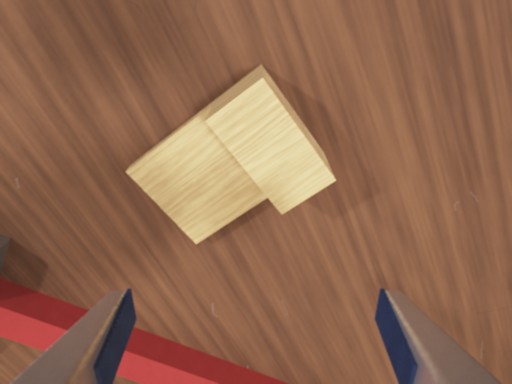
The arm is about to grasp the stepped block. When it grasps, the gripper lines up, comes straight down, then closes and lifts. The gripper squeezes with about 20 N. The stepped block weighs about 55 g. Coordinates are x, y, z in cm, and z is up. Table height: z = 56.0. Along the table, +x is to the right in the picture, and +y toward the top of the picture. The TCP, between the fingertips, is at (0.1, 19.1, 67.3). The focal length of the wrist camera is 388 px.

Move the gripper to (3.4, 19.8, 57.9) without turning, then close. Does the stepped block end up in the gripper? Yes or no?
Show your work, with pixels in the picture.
Open fingertips: (254, 155) and (392, 155)
Their height above the table: 1.9 cm
Way in: a finger hits the stepped block at (252, 178).
Answer: No

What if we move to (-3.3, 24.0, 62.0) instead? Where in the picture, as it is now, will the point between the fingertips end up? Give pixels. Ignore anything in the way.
(155, 84)

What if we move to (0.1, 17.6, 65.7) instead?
(255, 303)
